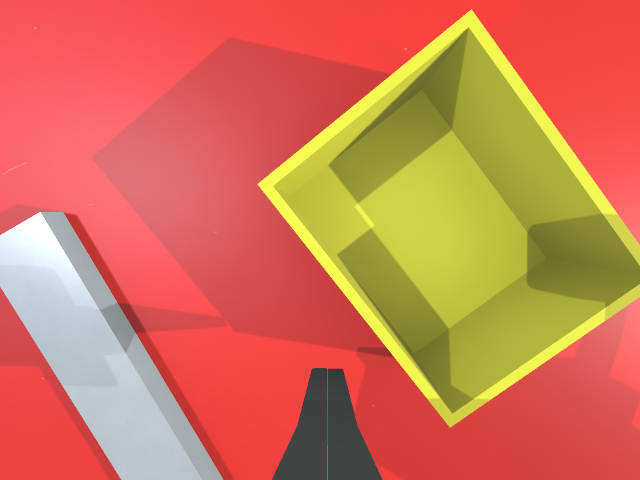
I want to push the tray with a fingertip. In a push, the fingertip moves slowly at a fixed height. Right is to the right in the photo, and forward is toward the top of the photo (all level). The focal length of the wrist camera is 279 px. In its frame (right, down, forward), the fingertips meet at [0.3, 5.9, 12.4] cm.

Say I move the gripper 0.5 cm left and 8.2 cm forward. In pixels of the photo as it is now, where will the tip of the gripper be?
[316, 185]

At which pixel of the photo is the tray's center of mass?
[428, 228]

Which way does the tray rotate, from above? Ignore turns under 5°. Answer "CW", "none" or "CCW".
CW
